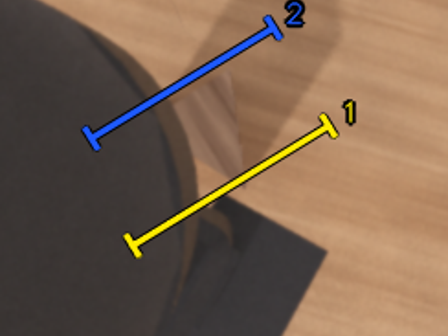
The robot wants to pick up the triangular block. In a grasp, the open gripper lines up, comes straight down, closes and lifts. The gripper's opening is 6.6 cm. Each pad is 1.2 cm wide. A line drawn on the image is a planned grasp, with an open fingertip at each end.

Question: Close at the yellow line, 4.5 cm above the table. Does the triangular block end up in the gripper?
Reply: No
